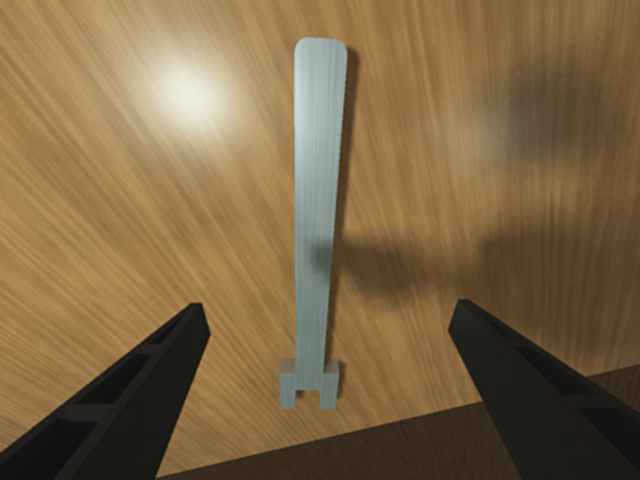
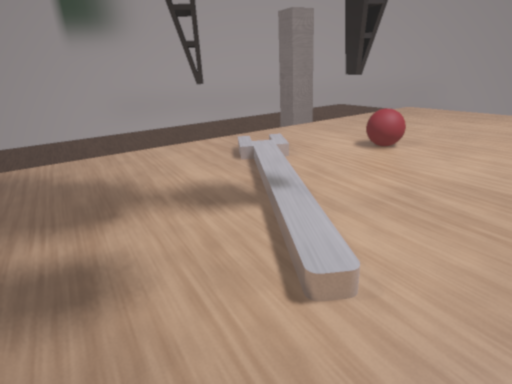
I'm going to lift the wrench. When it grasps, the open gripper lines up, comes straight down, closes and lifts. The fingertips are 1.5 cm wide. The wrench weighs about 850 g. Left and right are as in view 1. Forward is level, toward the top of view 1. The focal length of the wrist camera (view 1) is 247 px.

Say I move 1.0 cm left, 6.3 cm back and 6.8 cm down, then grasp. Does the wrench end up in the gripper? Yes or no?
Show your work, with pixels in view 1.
Open fingertips: (247, 314) and (370, 312)
Their height above the table: 1.8 cm
Way in: clear.
Between the pads: nothing. They close 0.4 cm short of it.
Answer: No

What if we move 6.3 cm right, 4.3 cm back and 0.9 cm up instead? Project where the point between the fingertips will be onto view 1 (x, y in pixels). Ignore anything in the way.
(481, 407)

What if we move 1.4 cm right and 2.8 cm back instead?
(362, 366)
